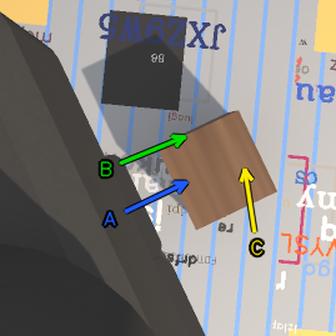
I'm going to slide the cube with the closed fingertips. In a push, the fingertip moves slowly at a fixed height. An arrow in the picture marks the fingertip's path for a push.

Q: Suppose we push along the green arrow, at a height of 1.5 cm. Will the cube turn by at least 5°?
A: Yes

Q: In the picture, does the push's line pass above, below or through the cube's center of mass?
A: Above it

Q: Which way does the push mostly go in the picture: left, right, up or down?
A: right

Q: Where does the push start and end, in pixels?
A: From [121, 162] to [183, 137]
